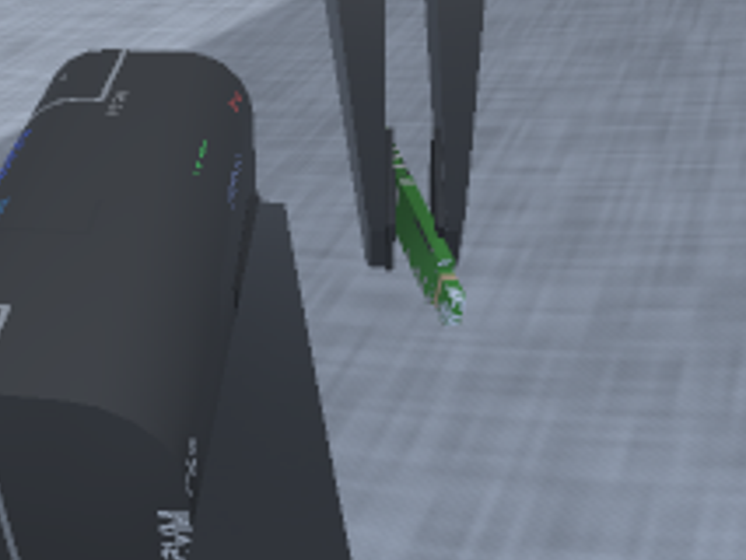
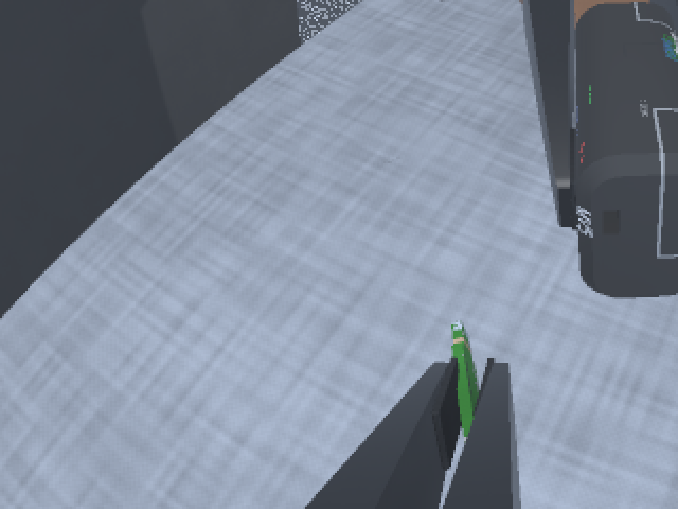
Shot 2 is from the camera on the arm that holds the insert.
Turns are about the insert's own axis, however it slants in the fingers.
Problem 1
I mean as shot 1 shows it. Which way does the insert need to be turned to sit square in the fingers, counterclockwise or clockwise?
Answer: Counterclockwise
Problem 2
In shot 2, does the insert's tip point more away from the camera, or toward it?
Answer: Away
